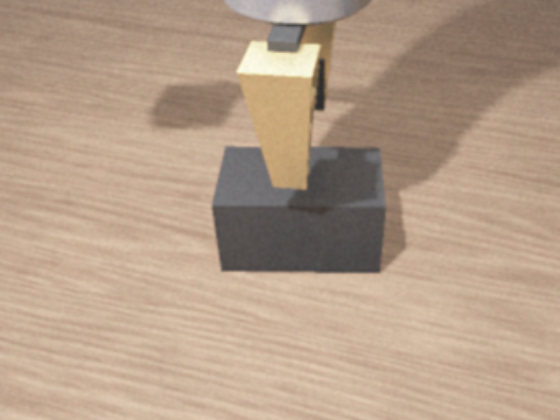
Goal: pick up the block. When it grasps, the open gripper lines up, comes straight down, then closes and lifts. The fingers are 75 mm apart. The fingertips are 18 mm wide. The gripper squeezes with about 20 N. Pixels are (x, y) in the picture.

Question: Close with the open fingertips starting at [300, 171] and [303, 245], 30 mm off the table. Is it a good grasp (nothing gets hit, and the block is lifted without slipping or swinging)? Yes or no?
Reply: Yes
